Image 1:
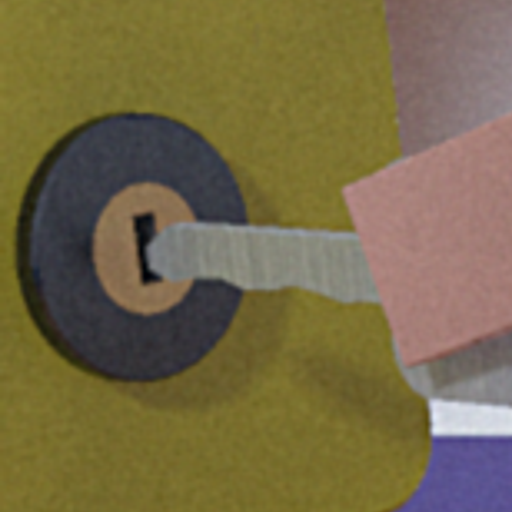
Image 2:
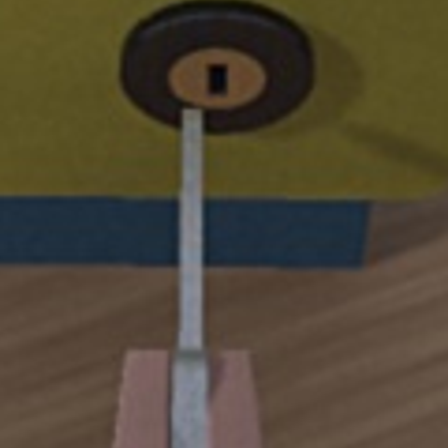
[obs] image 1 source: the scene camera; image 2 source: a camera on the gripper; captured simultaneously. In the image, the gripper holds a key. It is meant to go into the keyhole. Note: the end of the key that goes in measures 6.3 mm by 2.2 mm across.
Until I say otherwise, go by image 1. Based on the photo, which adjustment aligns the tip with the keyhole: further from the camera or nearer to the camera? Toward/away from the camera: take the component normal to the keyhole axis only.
Further
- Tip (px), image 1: (157, 256)
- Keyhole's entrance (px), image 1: (147, 248)
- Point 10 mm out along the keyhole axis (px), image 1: (220, 254)
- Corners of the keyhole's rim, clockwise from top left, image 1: (131, 215), (154, 210), (163, 281), (140, 286)
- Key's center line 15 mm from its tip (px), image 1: (269, 264)
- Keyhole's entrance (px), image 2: (217, 79)
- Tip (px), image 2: (192, 114)
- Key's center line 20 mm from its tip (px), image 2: (191, 271)
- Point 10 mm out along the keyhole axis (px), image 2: (218, 149)
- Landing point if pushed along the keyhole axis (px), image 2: (192, 78)
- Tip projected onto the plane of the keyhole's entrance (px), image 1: (120, 253)
